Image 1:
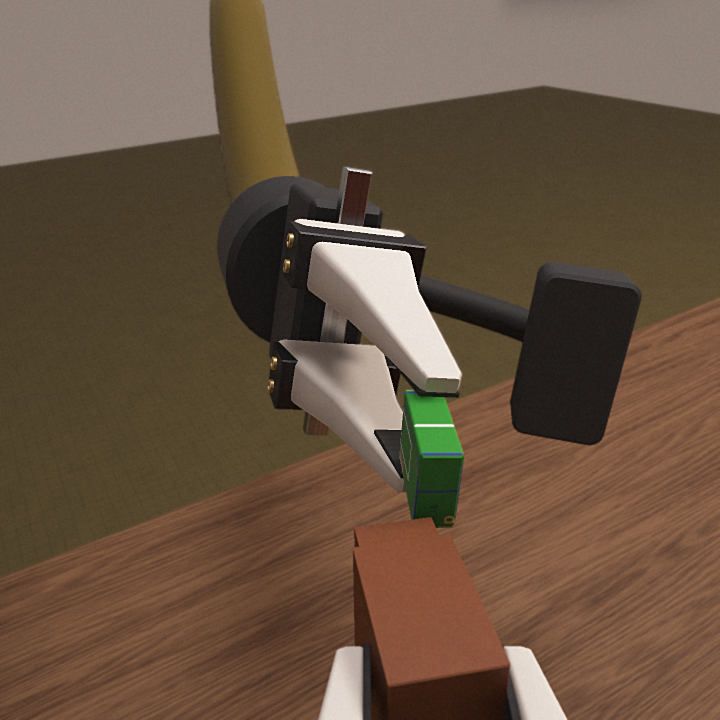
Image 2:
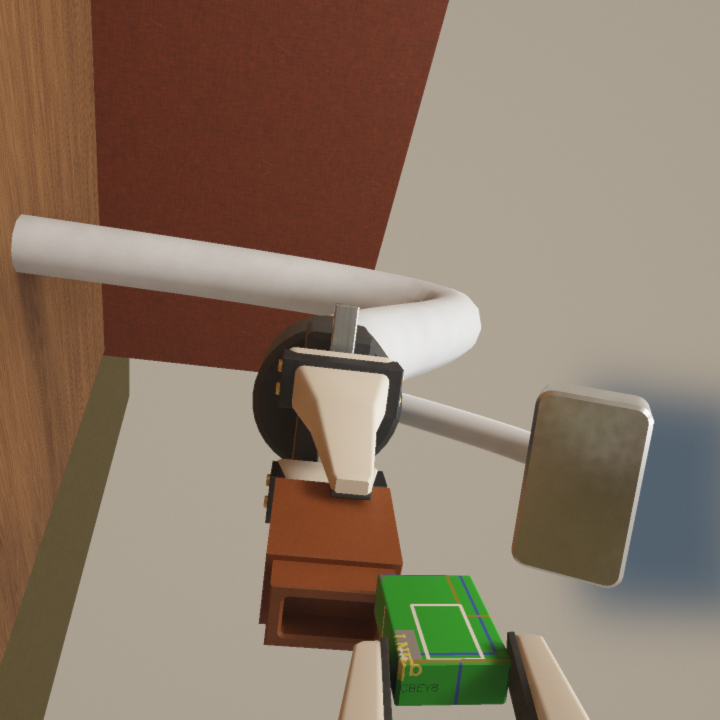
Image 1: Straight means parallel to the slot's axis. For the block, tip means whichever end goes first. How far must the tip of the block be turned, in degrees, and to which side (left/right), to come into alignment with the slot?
7.5 degrees, right

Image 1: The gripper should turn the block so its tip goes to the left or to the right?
So the tip goes to the right.

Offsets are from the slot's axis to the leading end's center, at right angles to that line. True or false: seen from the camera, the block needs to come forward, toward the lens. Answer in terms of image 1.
False

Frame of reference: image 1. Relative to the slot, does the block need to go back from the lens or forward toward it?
Back from the lens, 12.9 mm.

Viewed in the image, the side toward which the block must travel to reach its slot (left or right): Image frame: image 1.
Left

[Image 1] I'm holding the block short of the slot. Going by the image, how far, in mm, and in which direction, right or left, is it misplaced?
14.0 mm, right

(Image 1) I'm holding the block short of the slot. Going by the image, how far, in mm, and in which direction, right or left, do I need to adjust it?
14.0 mm, left
